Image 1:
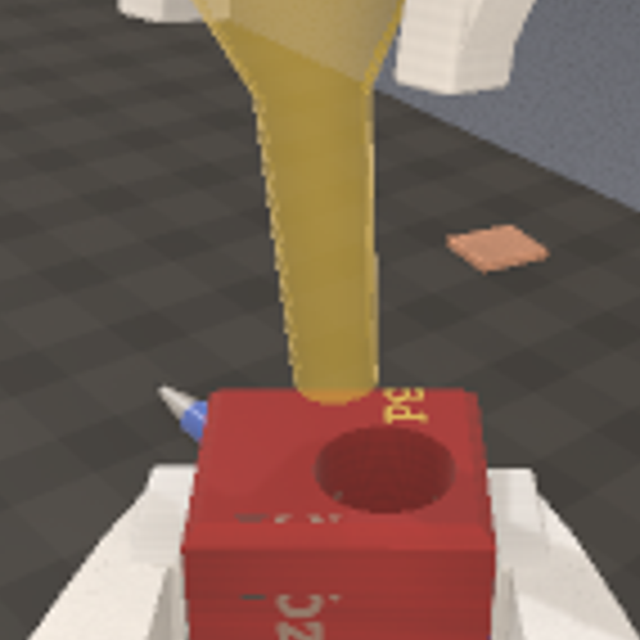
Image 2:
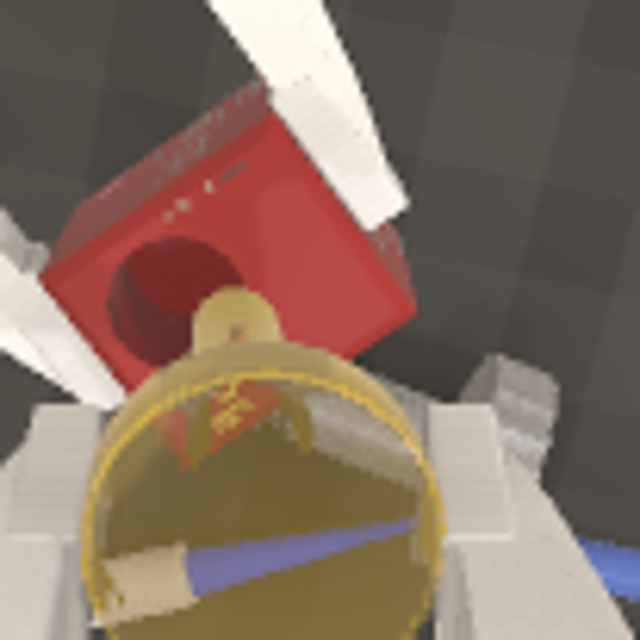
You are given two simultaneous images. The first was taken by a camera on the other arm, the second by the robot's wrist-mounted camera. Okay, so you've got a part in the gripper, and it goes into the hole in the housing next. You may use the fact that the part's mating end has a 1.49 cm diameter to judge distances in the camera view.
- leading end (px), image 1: (336, 380)
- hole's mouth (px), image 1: (385, 467)
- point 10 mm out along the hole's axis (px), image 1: (385, 411)
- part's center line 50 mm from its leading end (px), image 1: (307, 33)
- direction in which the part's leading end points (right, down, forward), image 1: [0.06, 0.86, 0.51]
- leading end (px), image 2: (235, 329)
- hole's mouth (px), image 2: (177, 304)
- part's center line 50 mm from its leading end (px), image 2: (252, 455)
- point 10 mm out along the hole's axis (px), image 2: (172, 324)
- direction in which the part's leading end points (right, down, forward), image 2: [-0.08, -0.26, 0.96]
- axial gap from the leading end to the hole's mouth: 11.5 mm
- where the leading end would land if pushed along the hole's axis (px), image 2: (237, 306)
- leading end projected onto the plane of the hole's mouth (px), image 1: (336, 445)
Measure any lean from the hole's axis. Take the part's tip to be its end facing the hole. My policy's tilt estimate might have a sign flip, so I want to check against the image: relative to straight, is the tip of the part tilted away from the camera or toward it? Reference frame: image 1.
The tip is tilted toward the camera.
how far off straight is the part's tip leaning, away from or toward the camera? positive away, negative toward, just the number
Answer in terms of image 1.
-2°
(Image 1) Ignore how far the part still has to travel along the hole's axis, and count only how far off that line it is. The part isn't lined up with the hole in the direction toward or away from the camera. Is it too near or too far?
Too far
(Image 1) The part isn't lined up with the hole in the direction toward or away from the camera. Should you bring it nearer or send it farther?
Nearer
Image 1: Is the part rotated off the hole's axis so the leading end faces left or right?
right
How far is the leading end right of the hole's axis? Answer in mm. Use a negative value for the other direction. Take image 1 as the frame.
-7.1
